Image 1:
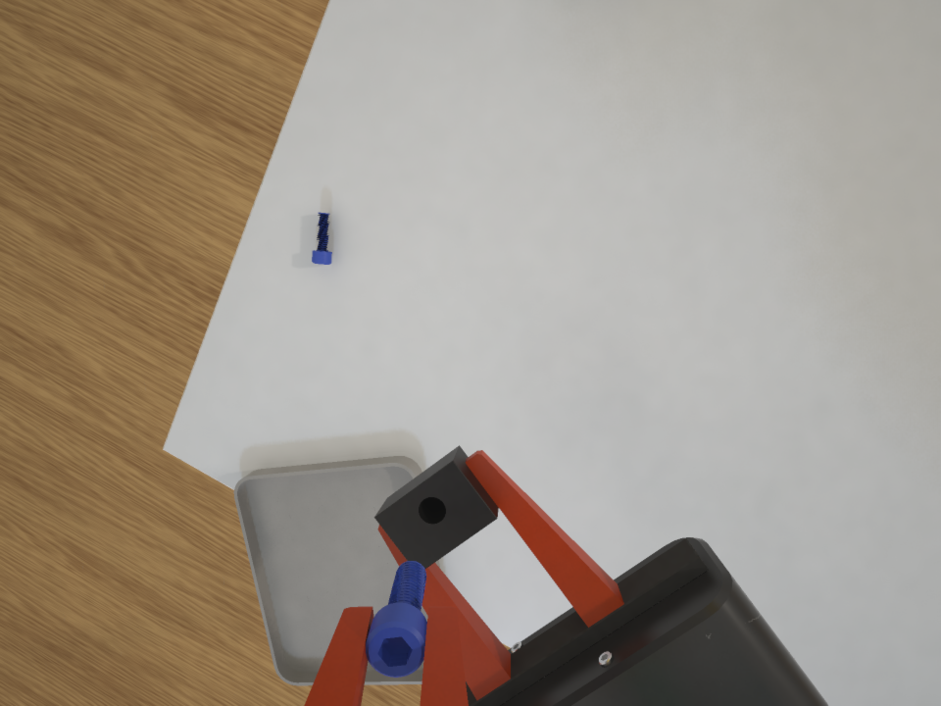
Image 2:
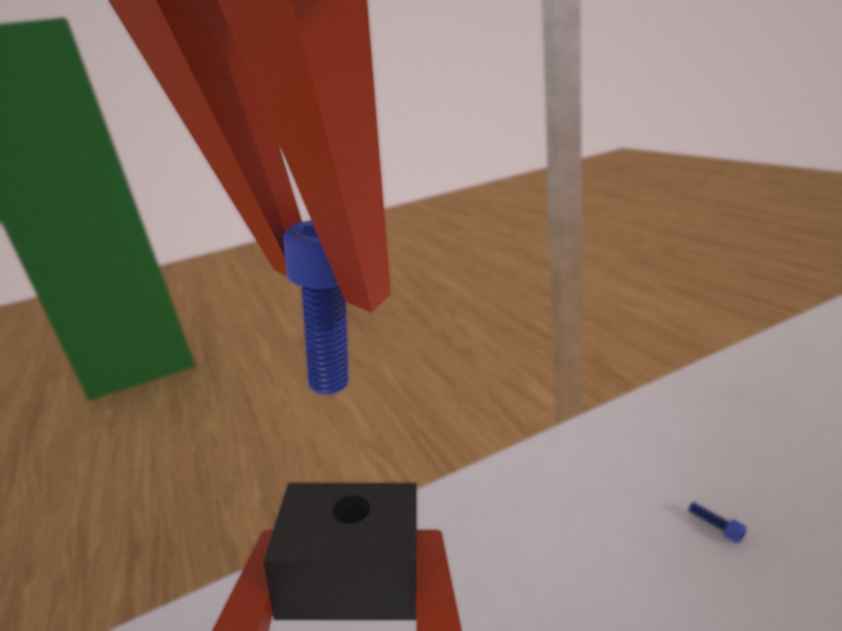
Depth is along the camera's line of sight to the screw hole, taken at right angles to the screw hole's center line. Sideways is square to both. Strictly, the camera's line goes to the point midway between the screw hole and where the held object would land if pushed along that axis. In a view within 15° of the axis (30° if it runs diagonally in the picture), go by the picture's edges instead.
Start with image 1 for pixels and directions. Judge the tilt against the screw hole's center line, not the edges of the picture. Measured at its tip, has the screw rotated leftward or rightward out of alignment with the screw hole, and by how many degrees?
Leftward, 5°
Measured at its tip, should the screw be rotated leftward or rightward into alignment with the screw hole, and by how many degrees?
Rightward, 5°
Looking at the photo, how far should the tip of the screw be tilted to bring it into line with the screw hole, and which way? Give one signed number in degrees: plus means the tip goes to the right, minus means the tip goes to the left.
5°
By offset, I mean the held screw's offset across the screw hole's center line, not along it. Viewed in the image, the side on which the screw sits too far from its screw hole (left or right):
Right
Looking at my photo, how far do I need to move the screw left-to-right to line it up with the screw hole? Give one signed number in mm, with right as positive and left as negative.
-1.5 mm
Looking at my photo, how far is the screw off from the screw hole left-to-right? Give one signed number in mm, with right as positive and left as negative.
+1.5 mm
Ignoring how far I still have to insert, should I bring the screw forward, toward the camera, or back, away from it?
I should bring it forward.
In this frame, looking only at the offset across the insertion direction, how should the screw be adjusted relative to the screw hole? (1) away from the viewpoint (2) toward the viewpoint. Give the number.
2
